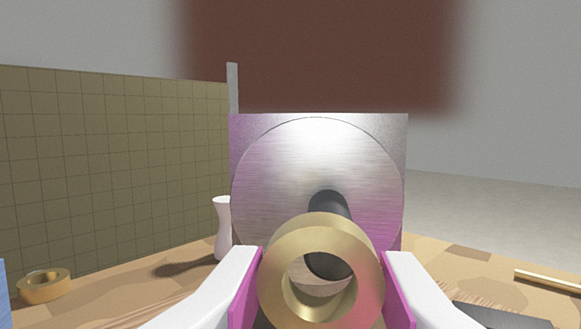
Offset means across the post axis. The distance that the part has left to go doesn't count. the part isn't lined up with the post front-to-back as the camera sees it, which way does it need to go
back, away from the camera
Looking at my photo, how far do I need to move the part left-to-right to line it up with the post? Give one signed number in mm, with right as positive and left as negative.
+5 mm
